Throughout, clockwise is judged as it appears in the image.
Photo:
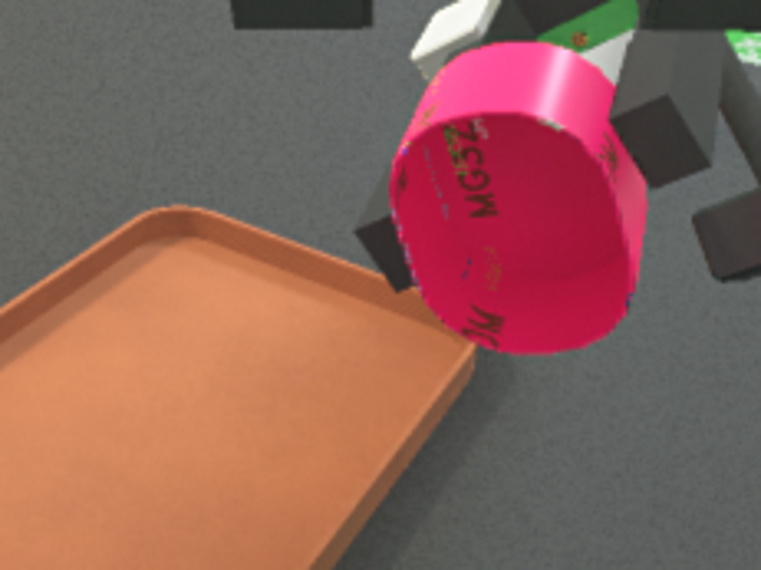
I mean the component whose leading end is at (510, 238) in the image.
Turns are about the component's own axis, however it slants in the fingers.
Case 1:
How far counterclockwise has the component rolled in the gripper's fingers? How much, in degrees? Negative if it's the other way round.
-17.8
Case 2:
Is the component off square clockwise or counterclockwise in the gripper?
Clockwise
